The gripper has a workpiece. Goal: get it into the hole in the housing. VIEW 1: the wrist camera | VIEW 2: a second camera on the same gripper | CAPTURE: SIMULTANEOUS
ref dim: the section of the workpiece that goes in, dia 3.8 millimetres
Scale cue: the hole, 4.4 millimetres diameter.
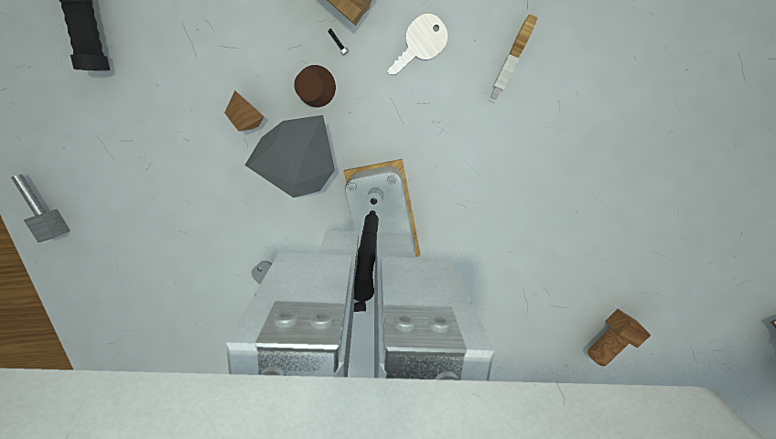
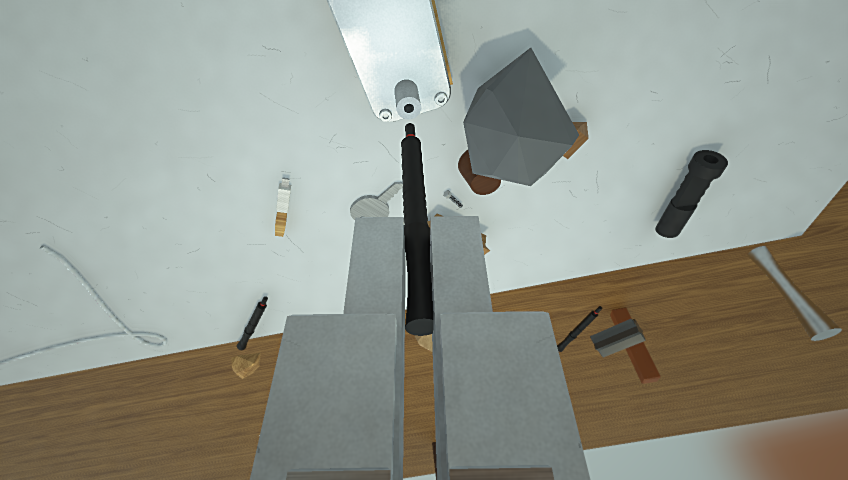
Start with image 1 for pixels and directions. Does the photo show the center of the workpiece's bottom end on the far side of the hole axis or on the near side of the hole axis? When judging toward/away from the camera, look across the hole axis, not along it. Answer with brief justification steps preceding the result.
Image 1: tip at (372, 213), hole at (373, 201)
Image 2: tip at (409, 127), hole at (408, 108)
Let g be the gap along the axis, d the offset away from image 1's camera, and s the offset to the right in image 1
s ≈ 1.5 mm
In image 1 it looks 6.9 mm out along the axis: 0.29 g + 0.96 d - 0.01 s = 6.9
In image 2 it looks 6.9 mm out along the axis: 0.52 g - 0.8 d - 0.3 s = 6.9
Solving: g = 17.2 mm, d = 2.0 mm
Final answer: Far side
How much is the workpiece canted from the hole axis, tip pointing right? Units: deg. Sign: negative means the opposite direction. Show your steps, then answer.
Tip at (372, 213)
50 mm back along its center line: (367, 248)
If it were straight, that would be at (362, 247)
The difference has a component of 5.6 px right
At about 2.25 px/mm, that's 5.6 / 2.25 = 2.5 mm
Its rear end leans asin(2.5 / 50) = 3° that way, so its tip points left
Final answer: -3
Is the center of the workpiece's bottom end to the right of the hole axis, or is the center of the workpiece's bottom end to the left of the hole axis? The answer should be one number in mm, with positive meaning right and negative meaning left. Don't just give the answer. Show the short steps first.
Tip at (372, 213), hole at (373, 201)
Gap along the axis ≈ 17.1 mm
Pushed straight in, it lands at (375, 205)
Its miss has a component of 2.5 px right
Scale that way ≈ 1.63 px/mm
Offset = 2.5 / 1.63 = 1.5 mm
Final answer: 1.5
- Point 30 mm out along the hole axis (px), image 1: (368, 216)
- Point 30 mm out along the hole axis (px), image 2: (415, 152)
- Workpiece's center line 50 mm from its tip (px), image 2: (415, 219)
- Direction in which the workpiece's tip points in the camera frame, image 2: [-0.05, -0.76, 0.65]
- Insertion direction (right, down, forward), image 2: [-0.10, -0.76, 0.65]
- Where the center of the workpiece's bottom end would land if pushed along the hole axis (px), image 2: (406, 103)
